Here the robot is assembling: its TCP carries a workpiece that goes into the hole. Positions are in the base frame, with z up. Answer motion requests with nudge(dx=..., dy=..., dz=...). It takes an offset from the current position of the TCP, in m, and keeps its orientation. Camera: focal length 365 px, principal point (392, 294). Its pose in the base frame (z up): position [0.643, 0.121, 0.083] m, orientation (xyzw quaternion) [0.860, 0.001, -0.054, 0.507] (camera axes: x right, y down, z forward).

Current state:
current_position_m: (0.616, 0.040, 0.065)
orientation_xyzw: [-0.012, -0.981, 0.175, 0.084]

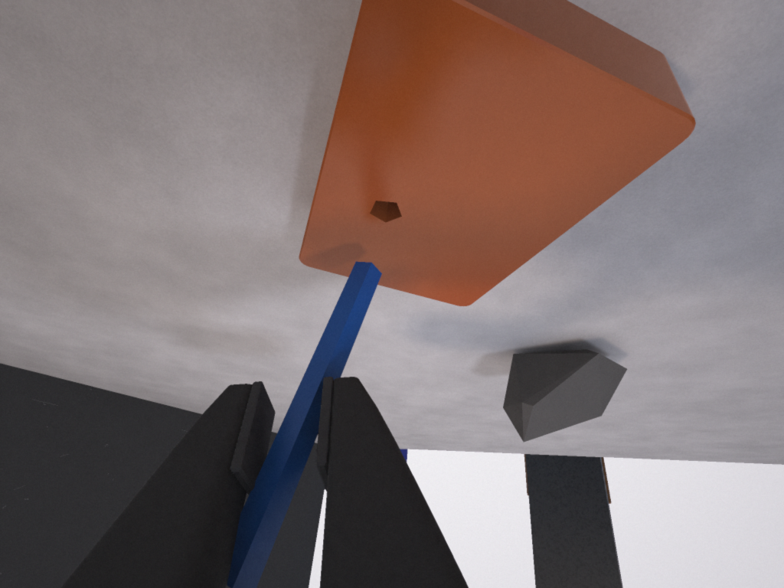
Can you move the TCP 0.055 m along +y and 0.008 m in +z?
nudge(dx=0.000, dy=0.055, dz=0.008)
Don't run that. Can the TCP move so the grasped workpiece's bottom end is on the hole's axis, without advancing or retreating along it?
nudge(dx=0.005, dy=0.012, dz=0.000)
